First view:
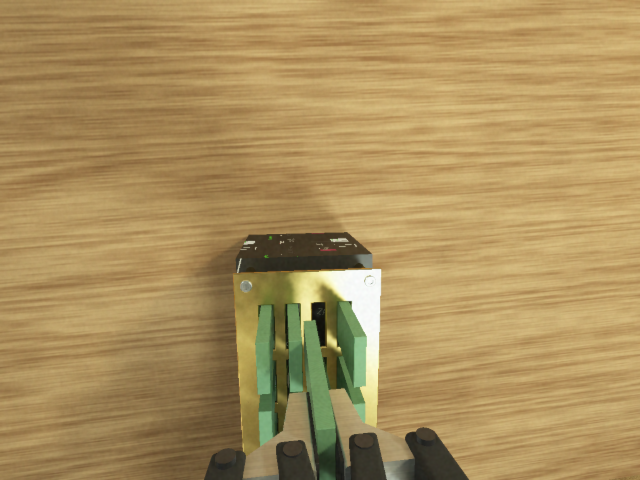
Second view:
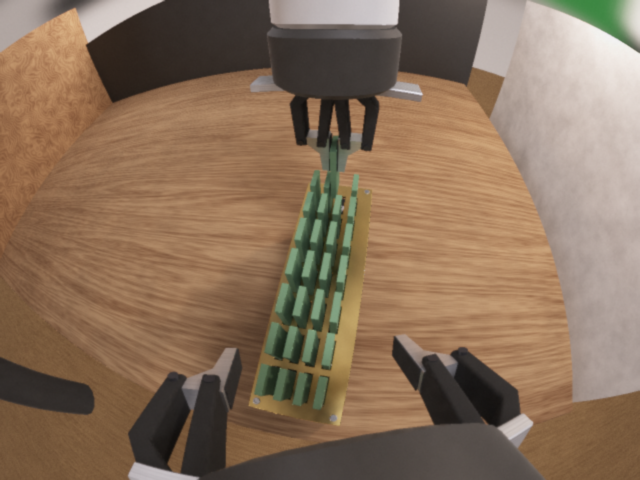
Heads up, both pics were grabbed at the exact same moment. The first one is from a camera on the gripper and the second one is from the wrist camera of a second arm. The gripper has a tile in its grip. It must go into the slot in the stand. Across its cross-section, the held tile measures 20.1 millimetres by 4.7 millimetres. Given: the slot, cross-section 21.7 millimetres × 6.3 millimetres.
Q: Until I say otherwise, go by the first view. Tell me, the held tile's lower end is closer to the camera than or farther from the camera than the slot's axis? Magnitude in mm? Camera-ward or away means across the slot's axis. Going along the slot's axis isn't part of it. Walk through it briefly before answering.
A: The first view: tip at [309, 342], slot at [318, 325]
The second view: tip at [335, 190], slot at [341, 204]
Let g be the gap along the axis, d the offset away from the first view's camera, and s the offset to the right in the first view
s ≈ -5.3 mm
In the first view it looks 5.7 mm out along the axis: 0.43 g + 0.9 d + 0.03 s = 5.7
In the second view it looks 13.3 mm out along the axis: 0.64 g - 0.77 d + 0.05 s = 13.3
Solving: g = 18.4 mm, d = -2.3 mm
So: closer, 2.3 mm

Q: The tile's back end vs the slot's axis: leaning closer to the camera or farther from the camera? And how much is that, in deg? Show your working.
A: If it were straight, the tile would be seen about 28° from end-on
It's seen about 31° from end-on
Its back end leans 31 - 28 = 3° farther from the camera, so its tip points closer to the camera
So: farther, 3°

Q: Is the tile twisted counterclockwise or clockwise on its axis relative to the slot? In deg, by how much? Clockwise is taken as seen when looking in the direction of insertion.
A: counterclockwise, 1°

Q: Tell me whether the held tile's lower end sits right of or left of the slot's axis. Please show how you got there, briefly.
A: Tip at [309, 342], slot at [318, 325]
Gap along the axis ≈ 18.4 mm
Pushed straight in, it lands at [306, 323]
Its miss has a component of 11.7 px left
Scale that way ≈ 2.2 px/mm
Offset = 11.7 / 2.2 = 5.3 mm
So: left
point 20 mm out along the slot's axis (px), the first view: [324, 347]
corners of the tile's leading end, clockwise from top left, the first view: [303, 320], [315, 319], [316, 364], [304, 365]
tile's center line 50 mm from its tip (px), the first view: [324, 446]
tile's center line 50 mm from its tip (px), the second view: [334, 148]
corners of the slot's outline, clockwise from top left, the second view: [339, 196], [345, 196], [342, 214], [336, 213]
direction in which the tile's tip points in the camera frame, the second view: [0.06, 0.48, 0.88]
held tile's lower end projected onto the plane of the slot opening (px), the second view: [335, 203]

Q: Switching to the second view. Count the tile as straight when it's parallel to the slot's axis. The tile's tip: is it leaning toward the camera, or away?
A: away

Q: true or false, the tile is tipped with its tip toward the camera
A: false
